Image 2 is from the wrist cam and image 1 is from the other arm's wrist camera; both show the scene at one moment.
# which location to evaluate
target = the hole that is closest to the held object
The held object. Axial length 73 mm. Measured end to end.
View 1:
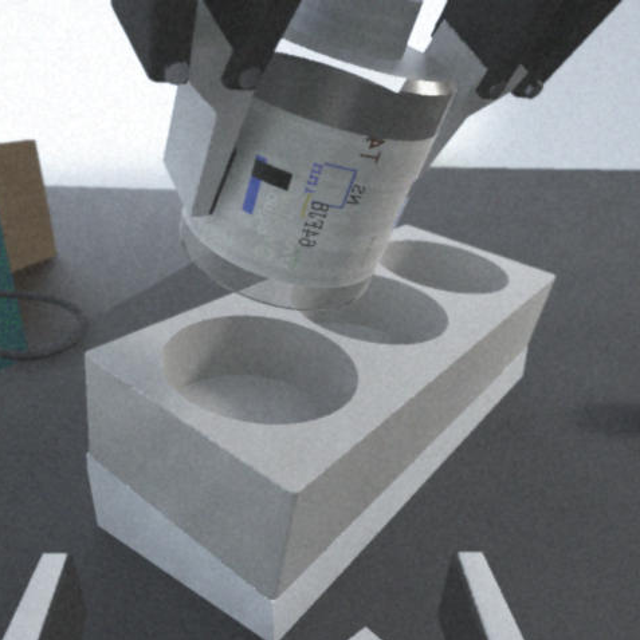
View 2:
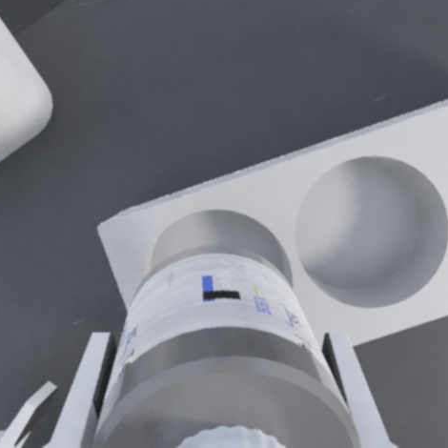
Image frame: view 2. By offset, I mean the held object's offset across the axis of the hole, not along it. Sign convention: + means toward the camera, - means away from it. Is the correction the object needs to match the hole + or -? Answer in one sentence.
The correction is +.
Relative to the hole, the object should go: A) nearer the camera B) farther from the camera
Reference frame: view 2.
A
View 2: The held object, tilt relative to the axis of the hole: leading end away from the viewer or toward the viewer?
toward
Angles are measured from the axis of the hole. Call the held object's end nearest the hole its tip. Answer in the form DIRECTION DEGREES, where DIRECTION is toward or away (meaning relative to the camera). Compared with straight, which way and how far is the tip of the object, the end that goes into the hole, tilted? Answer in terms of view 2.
toward 11
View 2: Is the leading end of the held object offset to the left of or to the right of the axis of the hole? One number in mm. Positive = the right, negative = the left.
-0.9
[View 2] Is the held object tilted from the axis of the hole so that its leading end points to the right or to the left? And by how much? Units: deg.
left, 4 degrees
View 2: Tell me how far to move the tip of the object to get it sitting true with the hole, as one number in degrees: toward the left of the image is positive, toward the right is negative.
-4°
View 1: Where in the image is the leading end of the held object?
(274, 255)
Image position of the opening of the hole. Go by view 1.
(260, 362)
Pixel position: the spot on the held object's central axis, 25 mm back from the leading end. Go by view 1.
(299, 178)
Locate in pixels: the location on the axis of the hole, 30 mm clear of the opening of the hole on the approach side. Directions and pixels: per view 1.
(271, 281)
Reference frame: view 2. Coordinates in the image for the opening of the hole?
(216, 284)
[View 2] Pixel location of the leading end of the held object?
(213, 321)
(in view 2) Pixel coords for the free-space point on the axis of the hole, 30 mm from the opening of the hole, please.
(216, 309)
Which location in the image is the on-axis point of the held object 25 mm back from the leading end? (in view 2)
(217, 368)
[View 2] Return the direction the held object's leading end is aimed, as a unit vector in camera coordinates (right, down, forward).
[-0.05, -0.26, 0.96]
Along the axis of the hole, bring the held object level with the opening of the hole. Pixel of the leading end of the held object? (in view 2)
(214, 287)
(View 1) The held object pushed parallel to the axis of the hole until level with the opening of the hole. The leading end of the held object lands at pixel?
(259, 364)
